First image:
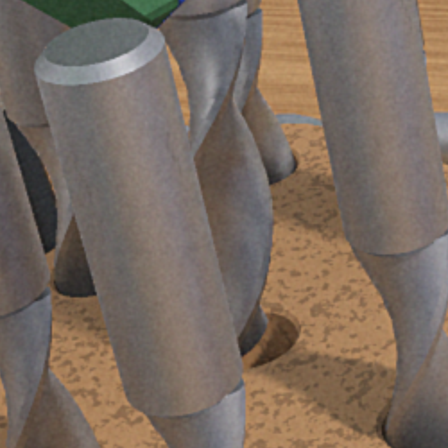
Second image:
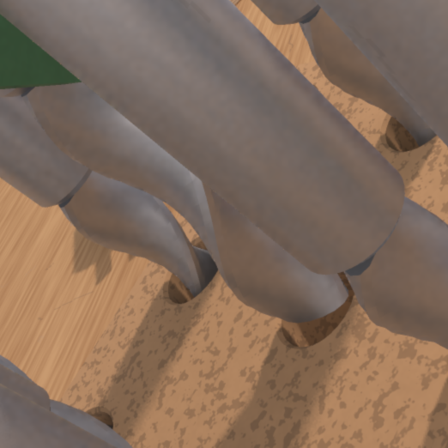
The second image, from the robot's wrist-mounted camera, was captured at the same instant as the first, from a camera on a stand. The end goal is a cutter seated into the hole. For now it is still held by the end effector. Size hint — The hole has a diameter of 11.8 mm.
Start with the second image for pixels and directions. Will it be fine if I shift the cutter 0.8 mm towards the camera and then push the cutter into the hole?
No. That move goes the wrong way. Swing the cutter's back end 3 deg down in the image and 4 deg towards the camera, pivoting on its leading end. Shift the cutter 0.8 mm away from the camera. Then slide it straight in.
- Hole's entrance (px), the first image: [248, 337]
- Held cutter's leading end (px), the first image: [241, 336]
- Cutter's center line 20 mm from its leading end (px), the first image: [222, 194]
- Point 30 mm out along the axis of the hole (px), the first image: [197, 122]
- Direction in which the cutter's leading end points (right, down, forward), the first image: [0.08, 0.89, 0.44]
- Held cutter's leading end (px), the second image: [314, 304]
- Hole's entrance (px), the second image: [314, 302]
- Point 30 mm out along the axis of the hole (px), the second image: [144, 166]
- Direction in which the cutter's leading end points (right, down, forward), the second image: [0.62, 0.64, 0.45]
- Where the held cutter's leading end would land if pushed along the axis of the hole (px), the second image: [316, 306]
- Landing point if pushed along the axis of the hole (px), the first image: [242, 339]
